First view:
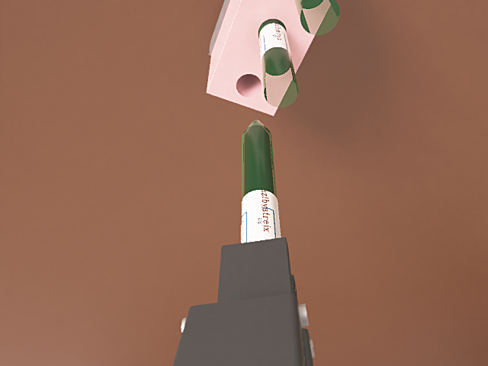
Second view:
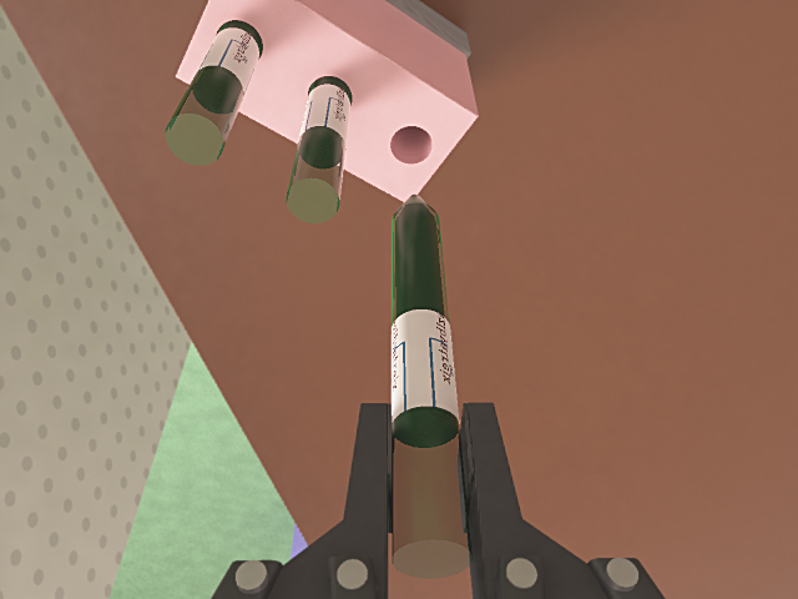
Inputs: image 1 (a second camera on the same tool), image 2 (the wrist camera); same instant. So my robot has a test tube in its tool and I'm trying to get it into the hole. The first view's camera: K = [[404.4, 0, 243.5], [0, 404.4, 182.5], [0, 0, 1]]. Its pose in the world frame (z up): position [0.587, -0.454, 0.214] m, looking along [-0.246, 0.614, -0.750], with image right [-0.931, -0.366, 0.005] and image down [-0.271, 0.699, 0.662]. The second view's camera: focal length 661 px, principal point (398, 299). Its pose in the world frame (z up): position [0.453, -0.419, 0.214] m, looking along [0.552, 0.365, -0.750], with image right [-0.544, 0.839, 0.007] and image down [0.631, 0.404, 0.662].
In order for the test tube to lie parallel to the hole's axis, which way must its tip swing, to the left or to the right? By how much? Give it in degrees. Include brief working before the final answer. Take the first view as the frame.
Tip at (256, 122)
50 mm back along its center line: (259, 192)
If it were straight, that would be at (259, 192)
The difference has a component of 0.6 px to the left
At about 2.53 px/mm, that's 0.6 / 2.53 = 0.2 mm
Its tail end leans asin(0.2 / 50) = 0° that way
Final answer: 0°

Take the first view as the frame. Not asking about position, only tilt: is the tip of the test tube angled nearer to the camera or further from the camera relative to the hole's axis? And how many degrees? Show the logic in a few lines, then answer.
If it were straight, the test tube would be seen about 33° from end-on
It's seen about 33° from end-on
Its tail end leans 33 - 33 = 0°
Final answer: 0°
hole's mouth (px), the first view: (248, 85)
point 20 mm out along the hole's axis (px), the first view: (249, 104)
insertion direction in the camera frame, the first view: [-0.01, -0.66, 0.75]
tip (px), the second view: (414, 199)
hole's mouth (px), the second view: (411, 145)
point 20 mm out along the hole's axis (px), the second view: (412, 175)
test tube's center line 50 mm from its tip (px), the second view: (420, 313)
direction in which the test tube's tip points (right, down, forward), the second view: [-0.01, -0.67, 0.75]
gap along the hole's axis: 38.5 mm
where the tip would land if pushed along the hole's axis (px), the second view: (411, 137)
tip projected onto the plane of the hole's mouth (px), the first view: (254, 84)

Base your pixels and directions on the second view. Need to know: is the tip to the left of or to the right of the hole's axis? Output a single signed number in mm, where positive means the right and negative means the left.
+0.2
